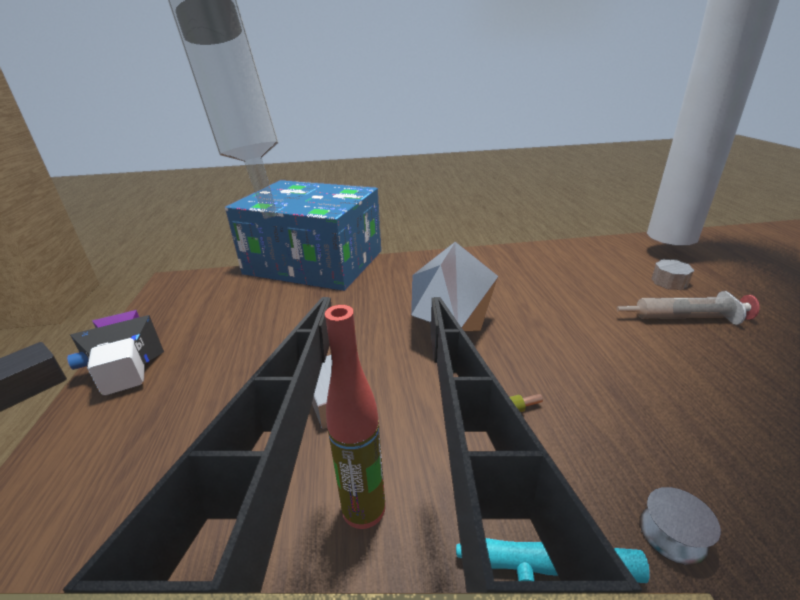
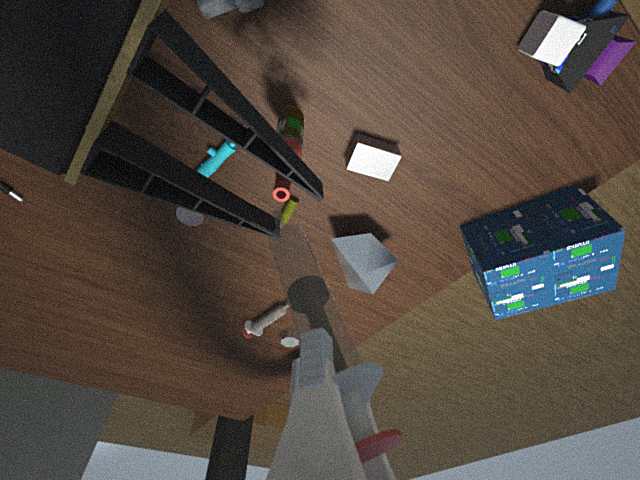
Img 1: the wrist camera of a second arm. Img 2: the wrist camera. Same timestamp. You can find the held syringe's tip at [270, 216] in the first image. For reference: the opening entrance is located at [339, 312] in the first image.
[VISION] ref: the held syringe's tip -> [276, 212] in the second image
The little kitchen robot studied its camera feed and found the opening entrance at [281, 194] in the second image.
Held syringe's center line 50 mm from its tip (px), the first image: [213, 33]
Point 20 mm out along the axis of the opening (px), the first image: [333, 264]
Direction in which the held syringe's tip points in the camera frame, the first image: [0.23, 0.93, 0.28]
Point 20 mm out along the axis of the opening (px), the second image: [278, 214]
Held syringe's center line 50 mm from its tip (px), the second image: [306, 289]
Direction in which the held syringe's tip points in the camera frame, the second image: [-0.32, -0.66, 0.68]
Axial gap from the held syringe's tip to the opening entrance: 41.7 mm
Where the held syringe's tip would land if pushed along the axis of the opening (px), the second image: [282, 169]
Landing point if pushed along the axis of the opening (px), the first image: [293, 329]

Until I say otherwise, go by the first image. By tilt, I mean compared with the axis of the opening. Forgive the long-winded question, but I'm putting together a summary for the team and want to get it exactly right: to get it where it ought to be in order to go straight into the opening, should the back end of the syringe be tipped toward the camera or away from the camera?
Toward

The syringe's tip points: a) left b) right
b

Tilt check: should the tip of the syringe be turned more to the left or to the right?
left

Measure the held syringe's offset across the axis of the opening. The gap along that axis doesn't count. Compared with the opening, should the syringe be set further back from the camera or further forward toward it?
Further back

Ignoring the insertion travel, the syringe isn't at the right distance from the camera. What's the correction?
Move it farther from the camera.
